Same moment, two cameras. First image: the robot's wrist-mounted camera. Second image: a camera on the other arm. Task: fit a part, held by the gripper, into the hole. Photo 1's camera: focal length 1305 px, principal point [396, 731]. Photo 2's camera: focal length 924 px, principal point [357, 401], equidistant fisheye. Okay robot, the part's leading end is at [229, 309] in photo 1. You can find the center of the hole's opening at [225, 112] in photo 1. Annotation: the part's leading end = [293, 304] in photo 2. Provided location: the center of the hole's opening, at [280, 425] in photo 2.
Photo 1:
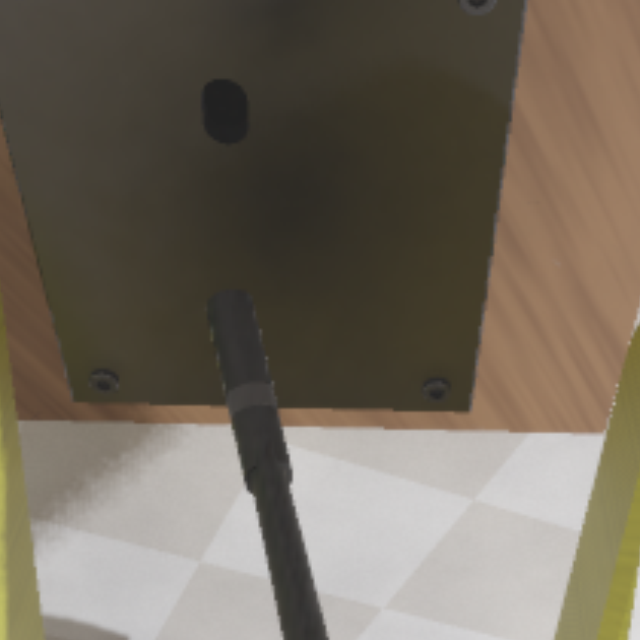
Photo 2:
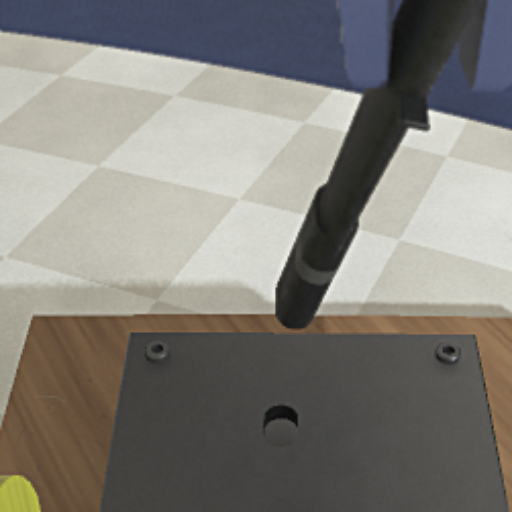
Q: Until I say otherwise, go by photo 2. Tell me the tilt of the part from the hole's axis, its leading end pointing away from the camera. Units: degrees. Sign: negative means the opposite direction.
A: 16

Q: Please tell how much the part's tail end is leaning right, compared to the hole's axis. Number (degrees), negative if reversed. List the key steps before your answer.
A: Leading end at [293, 304]
30 mm back along its center line: [365, 150]
If it were straight, that would be at [297, 95]
The difference has a component of 67.3 px right
At about 9.57 px/mm, that's 67.3 / 9.57 = 7.0 mm
Its tail end leans asin(7.0 / 30) = 13° that way, so its leading end points left
=> 13

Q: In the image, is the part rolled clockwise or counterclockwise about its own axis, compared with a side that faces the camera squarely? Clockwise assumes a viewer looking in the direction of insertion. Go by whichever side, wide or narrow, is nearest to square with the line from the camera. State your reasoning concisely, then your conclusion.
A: Across its leading end, its midline runs from [275, 301] to [311, 306]
Square to the camera, that would run from [276, 296] to [310, 311]
So it's rolled about 20° counterclockwise
=> Counterclockwise

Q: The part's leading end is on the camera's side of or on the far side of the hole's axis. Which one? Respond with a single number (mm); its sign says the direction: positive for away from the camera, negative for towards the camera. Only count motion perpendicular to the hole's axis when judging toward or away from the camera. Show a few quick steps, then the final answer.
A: Photo 2: leading end at [293, 304], hole at [280, 425]
Photo 1: leading end at [229, 309], hole at [225, 112]
Let g be the gap along the axis, d the offset away from photo 2's camera, and s the offset to the right in photo 2
s ≈ 1.7 mm
In photo 2 it looks 15.4 mm out along the axis: 0.66 g + 0.75 d - 0.01 s = 15.4
In photo 1 it looks 18.8 mm out along the axis: 0.6 g - 0.79 d - 0.12 s = 18.8
Solving: g = 27.2 mm, d = -3.4 mm
=> -3.4

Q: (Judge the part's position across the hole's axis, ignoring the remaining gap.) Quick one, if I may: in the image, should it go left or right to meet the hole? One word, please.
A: left
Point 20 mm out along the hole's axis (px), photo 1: [214, 236]
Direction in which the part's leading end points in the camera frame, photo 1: [-0.23, -0.95, 0.19]
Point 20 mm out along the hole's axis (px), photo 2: [280, 327]
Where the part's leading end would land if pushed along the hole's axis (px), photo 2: [292, 442]
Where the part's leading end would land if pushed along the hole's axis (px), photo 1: [242, 138]
